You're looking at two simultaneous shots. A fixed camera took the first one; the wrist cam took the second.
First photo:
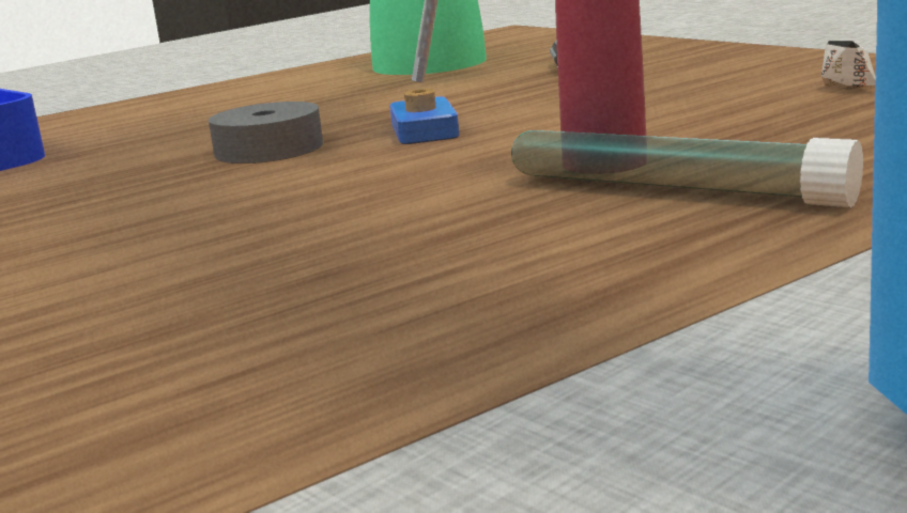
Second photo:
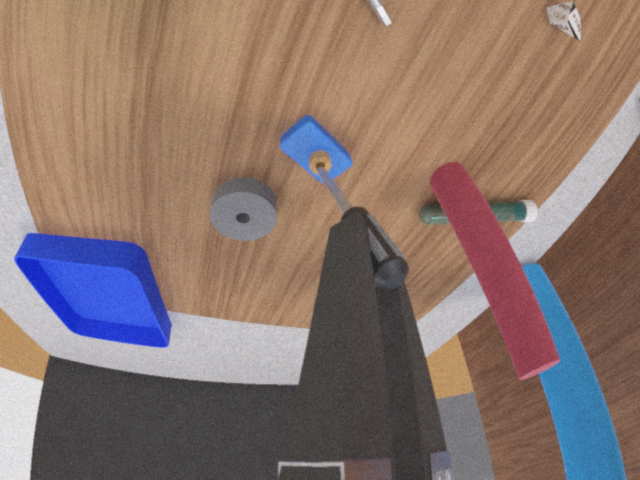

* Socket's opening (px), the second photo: (320, 166)
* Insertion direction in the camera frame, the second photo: [-0.09, -0.75, 0.66]
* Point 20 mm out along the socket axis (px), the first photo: (414, 42)
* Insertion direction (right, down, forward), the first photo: [0.09, 0.94, 0.33]
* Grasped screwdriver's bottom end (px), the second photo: (321, 170)
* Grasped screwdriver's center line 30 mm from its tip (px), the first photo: (430, 7)
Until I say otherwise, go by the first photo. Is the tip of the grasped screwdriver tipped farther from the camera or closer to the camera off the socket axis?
Closer
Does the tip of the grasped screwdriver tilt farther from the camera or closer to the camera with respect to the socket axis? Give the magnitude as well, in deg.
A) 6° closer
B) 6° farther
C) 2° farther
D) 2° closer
A
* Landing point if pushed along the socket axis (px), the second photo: (320, 166)
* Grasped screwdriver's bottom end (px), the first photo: (417, 82)
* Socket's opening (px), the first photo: (419, 91)
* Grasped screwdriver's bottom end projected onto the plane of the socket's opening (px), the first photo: (418, 91)
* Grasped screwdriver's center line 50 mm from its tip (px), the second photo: (351, 214)
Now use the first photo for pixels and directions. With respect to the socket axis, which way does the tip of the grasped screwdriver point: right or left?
Left
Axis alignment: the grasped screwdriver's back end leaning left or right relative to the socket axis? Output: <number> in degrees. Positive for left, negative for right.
-16
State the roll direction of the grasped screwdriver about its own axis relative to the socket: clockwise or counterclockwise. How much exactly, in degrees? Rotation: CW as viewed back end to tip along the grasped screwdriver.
Hard to tell from this view: somewhere between 4° clockwise and 25° counterclockwise. I'd look again from closer, or from another side.
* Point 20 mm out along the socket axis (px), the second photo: (324, 188)
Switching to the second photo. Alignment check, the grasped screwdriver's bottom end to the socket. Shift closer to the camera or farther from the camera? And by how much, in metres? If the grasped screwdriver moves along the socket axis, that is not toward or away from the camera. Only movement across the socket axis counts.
Closer, 0.0001 m
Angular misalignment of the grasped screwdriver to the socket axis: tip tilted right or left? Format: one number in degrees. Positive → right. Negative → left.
-11
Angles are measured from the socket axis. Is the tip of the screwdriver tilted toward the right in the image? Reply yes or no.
no
